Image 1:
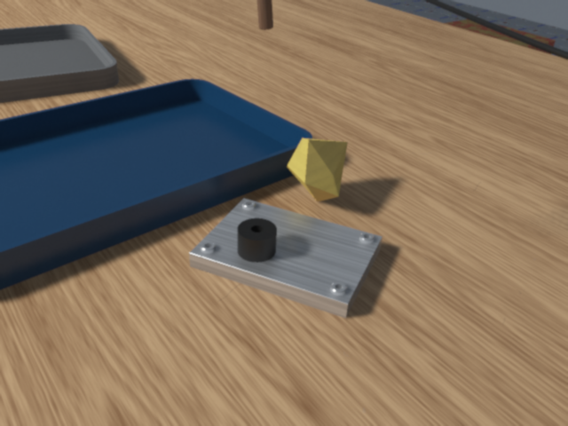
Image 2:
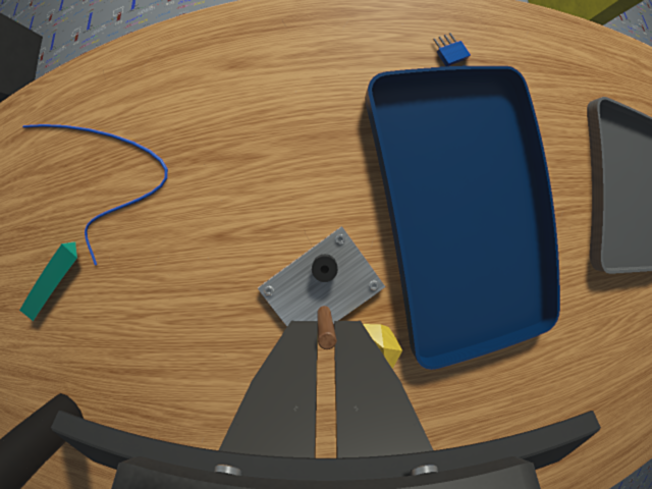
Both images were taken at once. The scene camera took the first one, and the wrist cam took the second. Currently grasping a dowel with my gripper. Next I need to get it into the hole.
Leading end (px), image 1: [266, 28]
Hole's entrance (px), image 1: [257, 228]
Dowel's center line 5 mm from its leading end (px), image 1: [265, 11]
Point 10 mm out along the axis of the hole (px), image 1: [257, 207]
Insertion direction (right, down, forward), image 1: [-0.05, 0.84, 0.54]
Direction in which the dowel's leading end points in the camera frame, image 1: [0.05, 0.83, 0.56]
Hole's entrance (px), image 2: [324, 269]
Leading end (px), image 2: [324, 312]
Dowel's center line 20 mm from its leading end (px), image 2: [325, 326]
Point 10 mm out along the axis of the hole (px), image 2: [324, 272]
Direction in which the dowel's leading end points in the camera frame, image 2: [-0.03, -0.01, 1.00]
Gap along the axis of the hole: 77 mm
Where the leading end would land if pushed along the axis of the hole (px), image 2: [324, 272]
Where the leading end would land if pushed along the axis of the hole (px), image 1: [260, 227]

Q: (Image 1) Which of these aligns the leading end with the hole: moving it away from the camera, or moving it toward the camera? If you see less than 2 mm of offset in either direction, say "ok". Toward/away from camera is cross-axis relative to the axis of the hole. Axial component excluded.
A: ok

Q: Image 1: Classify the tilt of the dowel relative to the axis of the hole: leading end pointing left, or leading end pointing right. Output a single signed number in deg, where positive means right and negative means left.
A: 5.3
